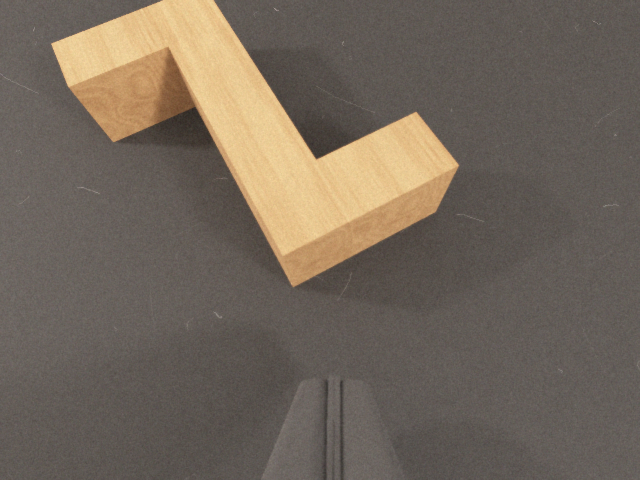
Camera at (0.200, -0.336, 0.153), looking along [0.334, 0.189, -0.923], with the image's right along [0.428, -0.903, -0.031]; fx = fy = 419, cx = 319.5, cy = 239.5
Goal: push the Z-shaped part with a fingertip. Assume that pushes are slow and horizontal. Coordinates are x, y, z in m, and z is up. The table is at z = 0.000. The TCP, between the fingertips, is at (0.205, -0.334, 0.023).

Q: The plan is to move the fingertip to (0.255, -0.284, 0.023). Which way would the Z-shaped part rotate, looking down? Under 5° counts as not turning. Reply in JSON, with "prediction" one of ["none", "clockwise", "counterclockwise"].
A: {"prediction": "none"}

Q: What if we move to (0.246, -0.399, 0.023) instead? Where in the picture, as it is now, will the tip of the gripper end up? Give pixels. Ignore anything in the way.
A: (594, 359)
